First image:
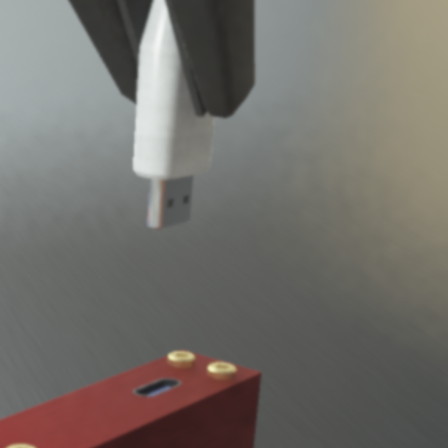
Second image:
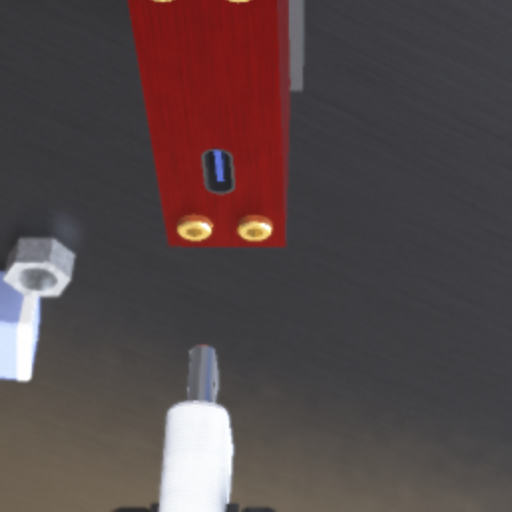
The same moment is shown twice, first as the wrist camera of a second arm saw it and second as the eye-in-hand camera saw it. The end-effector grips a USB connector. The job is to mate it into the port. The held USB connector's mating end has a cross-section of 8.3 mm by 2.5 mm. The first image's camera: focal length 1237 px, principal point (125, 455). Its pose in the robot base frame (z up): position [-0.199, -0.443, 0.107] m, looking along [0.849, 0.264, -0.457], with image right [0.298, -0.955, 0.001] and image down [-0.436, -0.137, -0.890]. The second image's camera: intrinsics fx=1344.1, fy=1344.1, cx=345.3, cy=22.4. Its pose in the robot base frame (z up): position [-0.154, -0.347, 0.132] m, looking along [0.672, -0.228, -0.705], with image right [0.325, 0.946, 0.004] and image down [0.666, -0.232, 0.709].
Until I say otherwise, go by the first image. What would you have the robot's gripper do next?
It's lined up and straight, so guide it straight in.
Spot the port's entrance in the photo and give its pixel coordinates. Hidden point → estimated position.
(157, 387)
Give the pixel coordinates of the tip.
(168, 224)
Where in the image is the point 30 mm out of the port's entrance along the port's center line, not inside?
(172, 174)
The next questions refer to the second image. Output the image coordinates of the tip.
(204, 361)
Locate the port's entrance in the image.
(218, 171)
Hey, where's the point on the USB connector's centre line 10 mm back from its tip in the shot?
(198, 456)
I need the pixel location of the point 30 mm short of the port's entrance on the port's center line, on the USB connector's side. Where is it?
(201, 423)
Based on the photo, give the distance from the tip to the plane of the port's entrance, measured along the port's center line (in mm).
23.4 mm
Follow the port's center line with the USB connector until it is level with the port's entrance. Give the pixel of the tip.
(218, 171)
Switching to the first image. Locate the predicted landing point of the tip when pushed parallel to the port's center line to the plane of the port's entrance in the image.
(157, 387)
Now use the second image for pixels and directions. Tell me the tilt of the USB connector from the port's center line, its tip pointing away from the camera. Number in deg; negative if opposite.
0
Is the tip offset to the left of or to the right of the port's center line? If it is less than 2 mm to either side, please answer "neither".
neither
